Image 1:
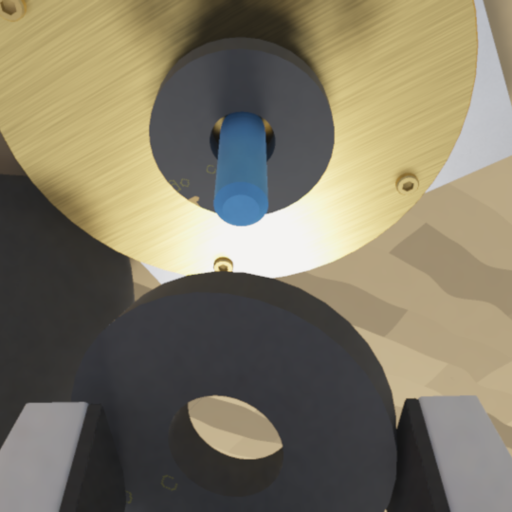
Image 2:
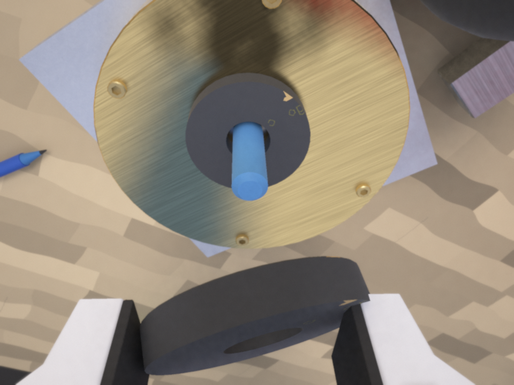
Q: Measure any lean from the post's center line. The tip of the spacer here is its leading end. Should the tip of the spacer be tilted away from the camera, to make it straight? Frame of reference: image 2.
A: Yes

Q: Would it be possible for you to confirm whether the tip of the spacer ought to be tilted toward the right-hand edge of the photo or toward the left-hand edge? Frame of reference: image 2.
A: It ought to be tilted toward the right-hand edge.

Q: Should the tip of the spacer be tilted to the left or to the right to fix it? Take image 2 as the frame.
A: The tip should be tilted to the right.

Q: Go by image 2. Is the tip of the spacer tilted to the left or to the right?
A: The tip is tilted to the left.

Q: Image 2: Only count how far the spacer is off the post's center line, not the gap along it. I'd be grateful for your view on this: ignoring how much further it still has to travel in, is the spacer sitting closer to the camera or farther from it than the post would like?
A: closer

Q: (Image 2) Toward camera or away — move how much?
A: 6 mm away from the camera.

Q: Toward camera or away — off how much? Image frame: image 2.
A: 6 mm toward the camera.
